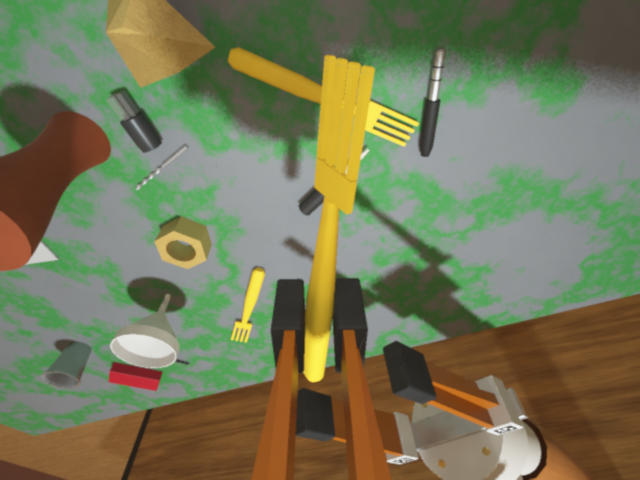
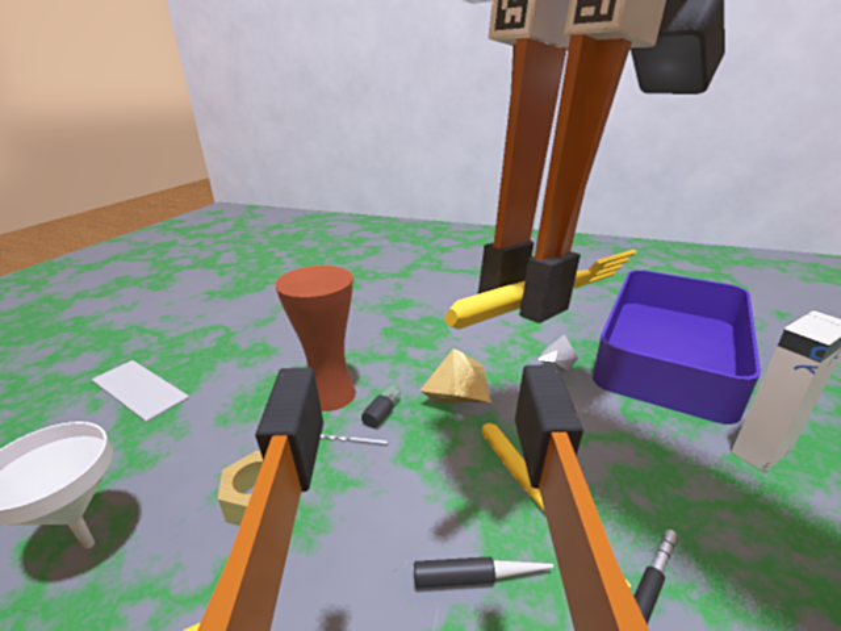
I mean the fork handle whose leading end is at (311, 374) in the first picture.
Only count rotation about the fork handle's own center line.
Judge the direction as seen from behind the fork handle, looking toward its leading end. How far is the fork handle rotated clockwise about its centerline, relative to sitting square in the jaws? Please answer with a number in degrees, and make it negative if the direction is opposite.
-30
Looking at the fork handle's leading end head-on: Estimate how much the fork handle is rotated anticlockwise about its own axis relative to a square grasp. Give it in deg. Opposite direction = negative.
-30
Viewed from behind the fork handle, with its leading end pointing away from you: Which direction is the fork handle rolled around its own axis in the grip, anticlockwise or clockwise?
Anticlockwise
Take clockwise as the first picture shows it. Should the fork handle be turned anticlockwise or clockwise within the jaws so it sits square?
Clockwise
